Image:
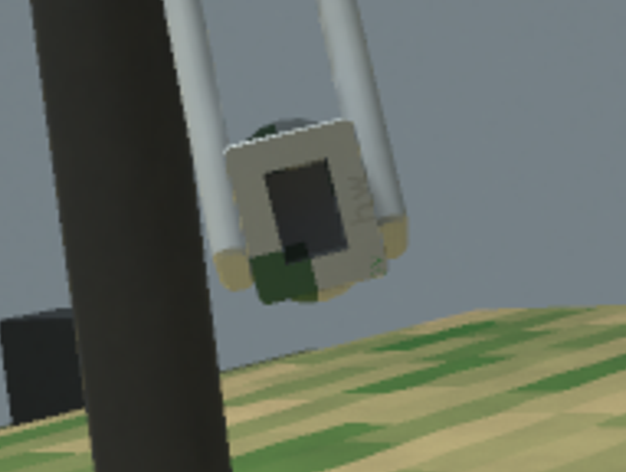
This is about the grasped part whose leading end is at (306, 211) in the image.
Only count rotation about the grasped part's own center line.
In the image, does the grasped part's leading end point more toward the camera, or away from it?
toward
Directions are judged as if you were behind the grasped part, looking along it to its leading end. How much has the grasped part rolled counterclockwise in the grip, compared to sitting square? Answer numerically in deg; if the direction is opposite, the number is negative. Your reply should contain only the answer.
-2
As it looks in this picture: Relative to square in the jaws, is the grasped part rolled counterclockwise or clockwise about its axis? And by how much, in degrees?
counterclockwise, 2 degrees
